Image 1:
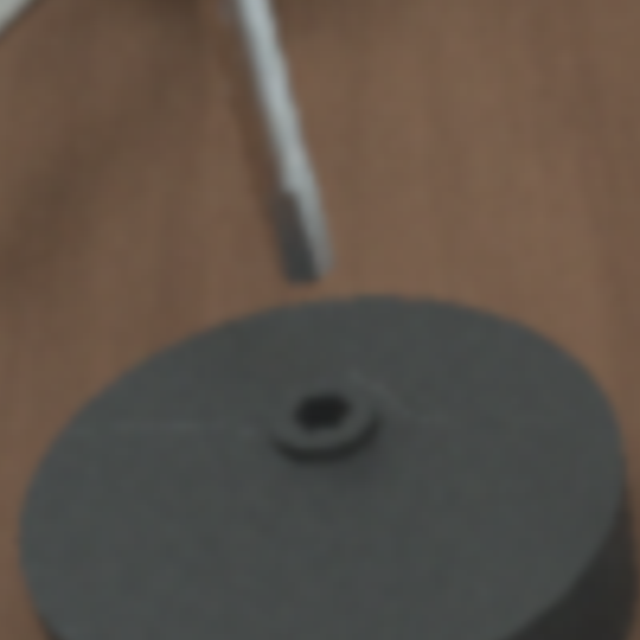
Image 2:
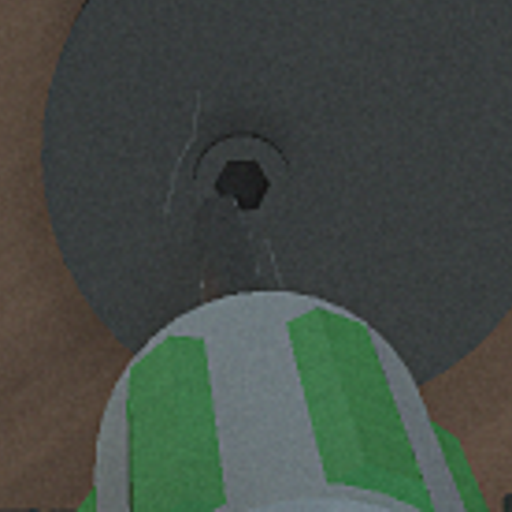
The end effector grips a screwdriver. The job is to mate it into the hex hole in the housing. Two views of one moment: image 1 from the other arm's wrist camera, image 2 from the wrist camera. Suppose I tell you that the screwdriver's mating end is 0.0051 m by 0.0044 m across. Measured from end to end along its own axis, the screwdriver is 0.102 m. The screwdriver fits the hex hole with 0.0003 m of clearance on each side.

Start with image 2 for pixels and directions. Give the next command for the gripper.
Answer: Swing the screwdriver's tail end 3 deg left, pivoting on its tip. Move the screwdriver 2.3 mm right. Then slide it straight in.
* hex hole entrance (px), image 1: (321, 412)
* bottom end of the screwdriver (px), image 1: (306, 270)
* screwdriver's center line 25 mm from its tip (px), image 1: (239, 20)
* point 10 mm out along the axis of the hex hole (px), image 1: (301, 321)
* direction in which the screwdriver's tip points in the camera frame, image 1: [0.14, 0.78, 0.61]
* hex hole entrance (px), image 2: (242, 185)
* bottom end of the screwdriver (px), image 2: (219, 219)
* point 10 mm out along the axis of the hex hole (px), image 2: (243, 208)
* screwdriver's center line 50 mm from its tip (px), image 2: (252, 397)
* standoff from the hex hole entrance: 13.7 mm
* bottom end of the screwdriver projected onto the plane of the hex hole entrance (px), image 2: (219, 187)
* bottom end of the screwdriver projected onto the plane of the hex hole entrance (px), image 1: (333, 396)
